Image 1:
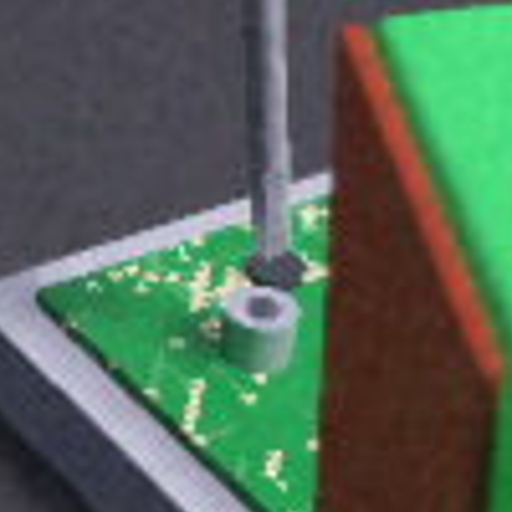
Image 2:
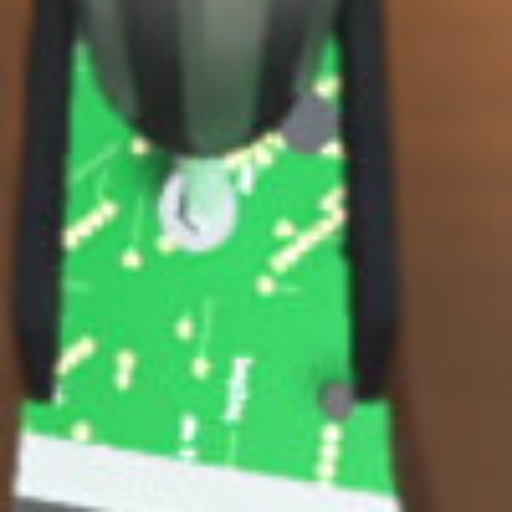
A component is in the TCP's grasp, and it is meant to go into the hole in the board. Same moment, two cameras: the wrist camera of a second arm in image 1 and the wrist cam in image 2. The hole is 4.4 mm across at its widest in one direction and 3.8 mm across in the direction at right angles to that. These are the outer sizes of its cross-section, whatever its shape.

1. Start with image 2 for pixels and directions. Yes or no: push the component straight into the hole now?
No. Swing the component's rear end 5° right and 9° toward the bottom of the picture, pivoting on its leading end. Roll it 9° clockwise, as seen from its rear end. Then slide it straight in.
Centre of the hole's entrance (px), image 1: (262, 307)
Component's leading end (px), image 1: (271, 248)
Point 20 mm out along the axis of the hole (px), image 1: (291, 145)
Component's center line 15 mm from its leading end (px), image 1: (267, 120)
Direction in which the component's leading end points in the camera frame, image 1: [0.12, 0.82, 0.55]
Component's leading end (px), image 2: (204, 209)
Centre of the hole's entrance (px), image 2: (197, 208)
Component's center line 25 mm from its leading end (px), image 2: (204, 172)
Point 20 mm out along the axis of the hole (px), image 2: (216, 218)
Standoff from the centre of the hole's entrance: 7.3 mm
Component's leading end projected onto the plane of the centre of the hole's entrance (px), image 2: (197, 206)
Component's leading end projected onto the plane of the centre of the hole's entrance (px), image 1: (261, 306)

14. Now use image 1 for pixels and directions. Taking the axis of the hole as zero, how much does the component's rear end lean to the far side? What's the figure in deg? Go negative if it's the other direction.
1

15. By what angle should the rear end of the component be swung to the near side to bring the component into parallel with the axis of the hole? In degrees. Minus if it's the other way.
1
